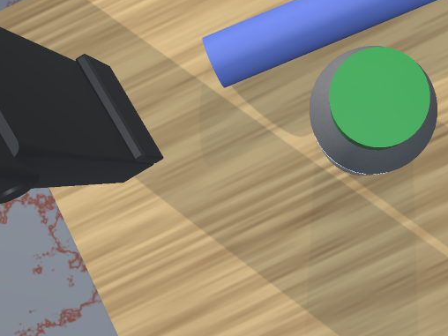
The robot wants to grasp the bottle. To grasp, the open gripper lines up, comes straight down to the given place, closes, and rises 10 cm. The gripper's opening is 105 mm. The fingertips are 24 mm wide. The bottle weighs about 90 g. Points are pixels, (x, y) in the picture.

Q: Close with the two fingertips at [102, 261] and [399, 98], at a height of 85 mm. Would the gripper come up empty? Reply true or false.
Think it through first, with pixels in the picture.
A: Way in: a finger hits the bottle at [392, 49].
Answer: true
